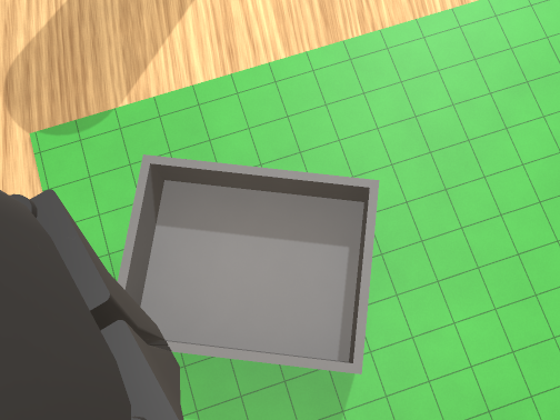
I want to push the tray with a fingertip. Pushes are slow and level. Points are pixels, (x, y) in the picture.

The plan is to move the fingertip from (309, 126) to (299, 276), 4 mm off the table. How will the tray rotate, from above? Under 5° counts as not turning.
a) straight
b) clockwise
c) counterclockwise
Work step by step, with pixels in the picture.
In the picture, it goes mostly down.
The center of mass is at (251, 265).
The push's line passes right of the center of mass.
Pushing down, right of the center of mass, turns it clockwise.
Answer: b
